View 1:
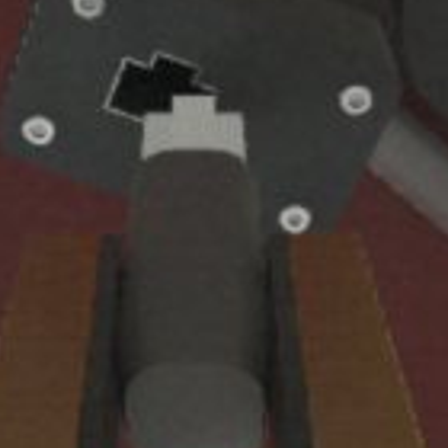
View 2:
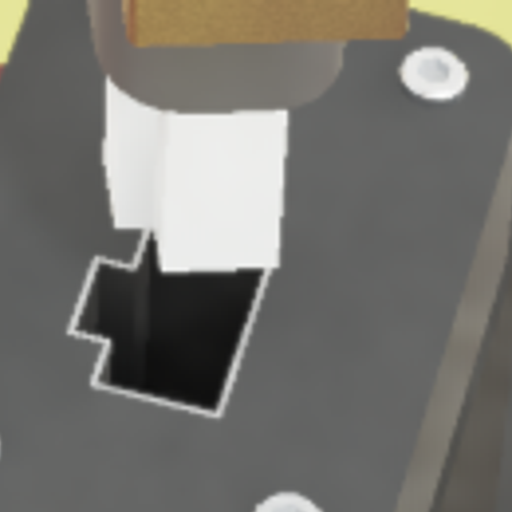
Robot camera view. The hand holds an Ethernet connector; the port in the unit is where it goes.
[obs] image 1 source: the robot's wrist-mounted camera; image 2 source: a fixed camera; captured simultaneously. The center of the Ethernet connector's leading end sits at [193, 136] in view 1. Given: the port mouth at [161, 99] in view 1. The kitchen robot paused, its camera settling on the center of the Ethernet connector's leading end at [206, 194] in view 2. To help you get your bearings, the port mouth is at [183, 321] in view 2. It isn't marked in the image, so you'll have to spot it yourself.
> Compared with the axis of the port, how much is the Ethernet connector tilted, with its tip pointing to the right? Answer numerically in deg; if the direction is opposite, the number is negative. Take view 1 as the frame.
0.0

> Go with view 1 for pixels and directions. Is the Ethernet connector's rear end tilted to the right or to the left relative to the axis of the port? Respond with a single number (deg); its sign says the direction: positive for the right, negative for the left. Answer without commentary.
0.0

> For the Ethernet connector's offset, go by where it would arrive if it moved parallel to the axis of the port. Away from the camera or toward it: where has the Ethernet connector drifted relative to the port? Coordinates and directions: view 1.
Away from it

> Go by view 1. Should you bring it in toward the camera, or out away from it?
In toward the camera

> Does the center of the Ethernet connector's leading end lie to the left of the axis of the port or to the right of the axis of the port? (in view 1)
Right

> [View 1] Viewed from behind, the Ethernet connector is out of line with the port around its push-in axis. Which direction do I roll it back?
Clockwise
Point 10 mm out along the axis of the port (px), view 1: [159, 137]
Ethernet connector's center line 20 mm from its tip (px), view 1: [193, 225]
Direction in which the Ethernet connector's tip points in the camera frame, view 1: [0.02, -0.43, 0.90]
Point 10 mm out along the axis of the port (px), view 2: [187, 214]
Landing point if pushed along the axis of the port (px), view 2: [202, 265]
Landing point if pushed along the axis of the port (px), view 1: [193, 111]
